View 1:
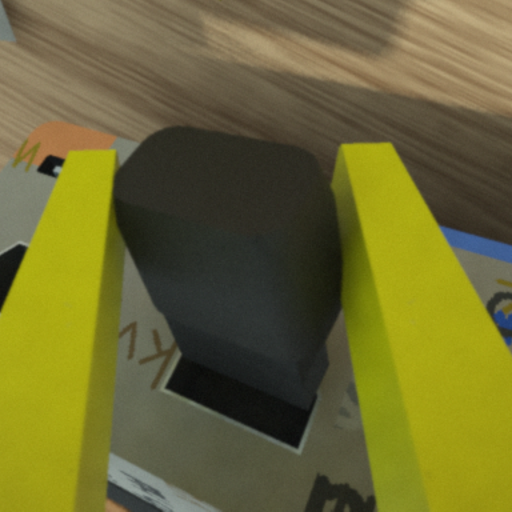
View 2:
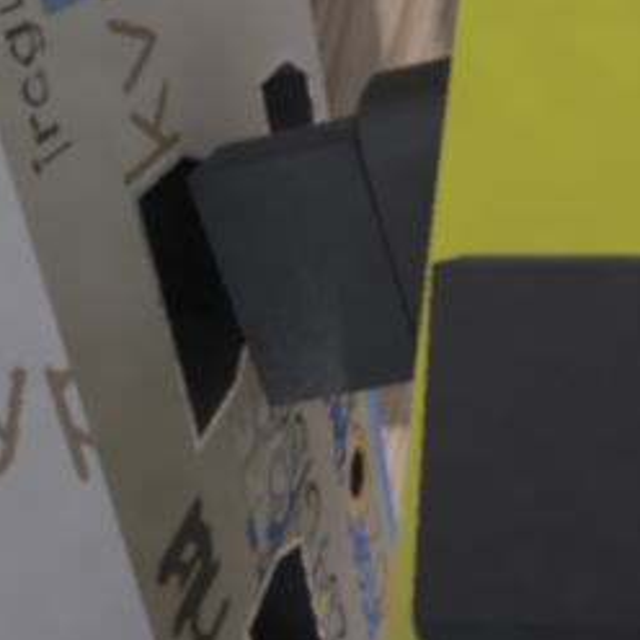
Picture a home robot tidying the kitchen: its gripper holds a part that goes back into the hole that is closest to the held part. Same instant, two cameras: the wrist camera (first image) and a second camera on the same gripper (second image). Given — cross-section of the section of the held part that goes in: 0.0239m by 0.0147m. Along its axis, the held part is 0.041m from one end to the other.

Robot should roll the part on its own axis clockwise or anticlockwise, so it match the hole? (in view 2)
anticlockwise
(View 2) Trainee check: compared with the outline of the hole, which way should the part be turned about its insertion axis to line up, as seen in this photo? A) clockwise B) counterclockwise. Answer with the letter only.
B
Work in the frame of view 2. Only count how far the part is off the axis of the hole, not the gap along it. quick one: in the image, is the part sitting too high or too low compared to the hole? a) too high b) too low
a
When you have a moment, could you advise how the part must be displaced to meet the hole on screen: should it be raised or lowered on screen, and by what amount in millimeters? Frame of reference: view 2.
Lowered, 2 mm
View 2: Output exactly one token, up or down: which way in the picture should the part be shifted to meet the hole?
down
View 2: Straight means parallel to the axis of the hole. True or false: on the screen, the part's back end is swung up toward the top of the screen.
True
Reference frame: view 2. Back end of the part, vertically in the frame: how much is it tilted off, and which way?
10°, up
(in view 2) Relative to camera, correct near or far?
Near
